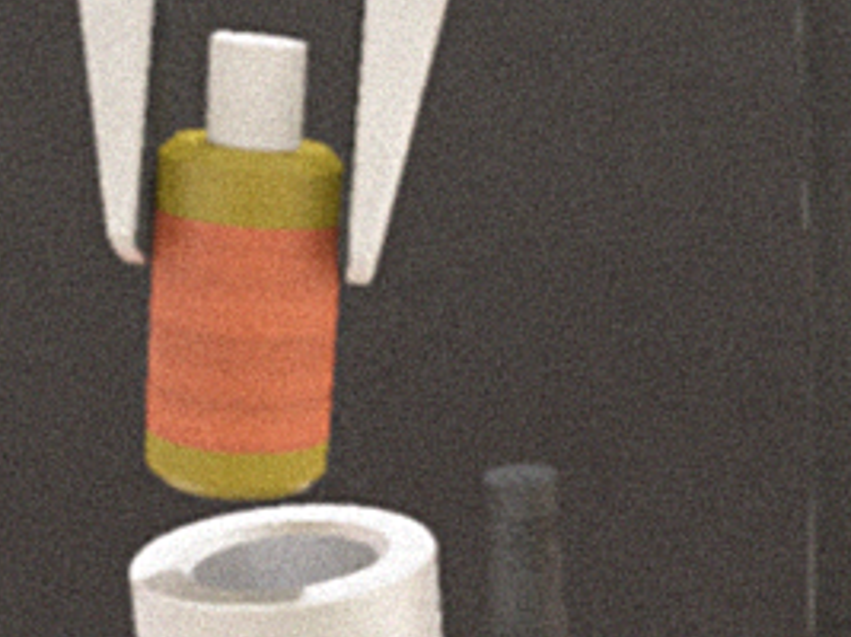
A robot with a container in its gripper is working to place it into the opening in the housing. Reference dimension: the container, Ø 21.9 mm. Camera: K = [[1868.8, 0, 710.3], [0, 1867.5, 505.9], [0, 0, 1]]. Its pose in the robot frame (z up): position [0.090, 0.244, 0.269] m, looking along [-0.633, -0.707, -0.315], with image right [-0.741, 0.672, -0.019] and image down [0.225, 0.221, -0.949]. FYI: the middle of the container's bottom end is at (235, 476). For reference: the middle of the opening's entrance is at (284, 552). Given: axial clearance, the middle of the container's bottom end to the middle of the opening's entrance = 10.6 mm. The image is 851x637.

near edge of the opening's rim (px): (288, 584)
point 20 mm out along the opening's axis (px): (269, 403)
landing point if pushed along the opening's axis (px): (244, 555)
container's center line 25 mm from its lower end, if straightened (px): (215, 282)
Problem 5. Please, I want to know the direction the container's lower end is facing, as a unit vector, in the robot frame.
[0.12, -0.08, -0.99]
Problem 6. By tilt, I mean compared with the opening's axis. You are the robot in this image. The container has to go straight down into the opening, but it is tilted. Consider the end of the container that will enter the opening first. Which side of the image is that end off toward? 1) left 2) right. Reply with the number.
1
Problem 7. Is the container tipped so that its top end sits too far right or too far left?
right
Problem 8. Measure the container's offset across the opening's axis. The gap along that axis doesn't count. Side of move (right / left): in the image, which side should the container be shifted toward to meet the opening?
Right
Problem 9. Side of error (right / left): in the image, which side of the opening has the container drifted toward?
Left
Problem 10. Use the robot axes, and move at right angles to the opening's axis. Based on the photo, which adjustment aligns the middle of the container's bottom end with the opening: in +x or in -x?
-x
